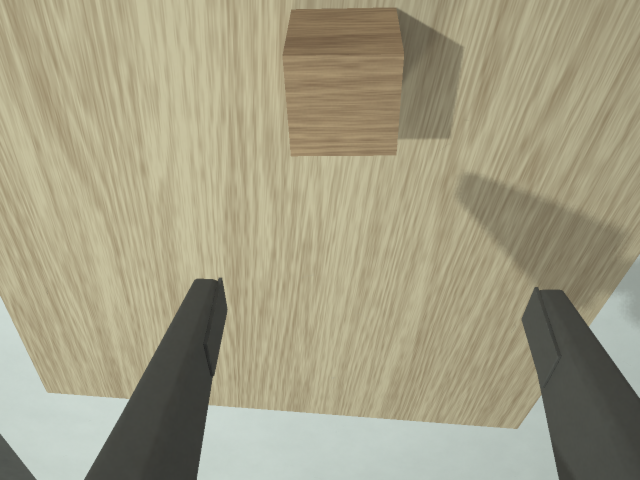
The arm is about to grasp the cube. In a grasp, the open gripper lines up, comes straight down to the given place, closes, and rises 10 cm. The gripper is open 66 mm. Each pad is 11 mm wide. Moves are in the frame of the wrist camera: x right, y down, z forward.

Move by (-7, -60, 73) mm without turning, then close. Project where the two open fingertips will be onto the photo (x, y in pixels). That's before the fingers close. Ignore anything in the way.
(241, 104) and (429, 108)

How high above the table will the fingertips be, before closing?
20 mm

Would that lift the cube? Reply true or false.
true

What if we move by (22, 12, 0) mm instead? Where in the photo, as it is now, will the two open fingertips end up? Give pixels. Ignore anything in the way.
(324, 346) and (628, 356)

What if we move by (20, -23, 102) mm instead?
(318, 212) and (482, 216)

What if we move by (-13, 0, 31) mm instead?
(199, 281) and (438, 288)
